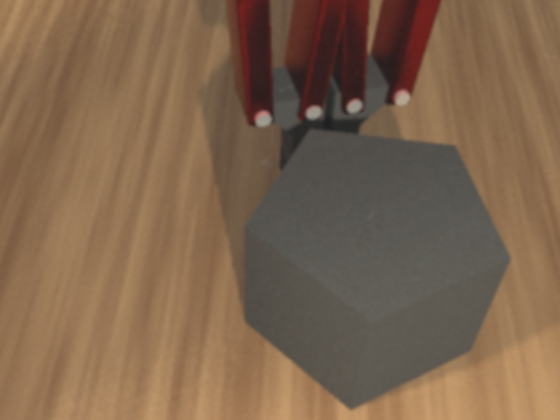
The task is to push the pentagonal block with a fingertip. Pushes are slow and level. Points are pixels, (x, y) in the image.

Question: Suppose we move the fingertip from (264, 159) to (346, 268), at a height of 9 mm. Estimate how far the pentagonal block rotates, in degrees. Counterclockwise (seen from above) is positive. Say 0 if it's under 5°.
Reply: 0
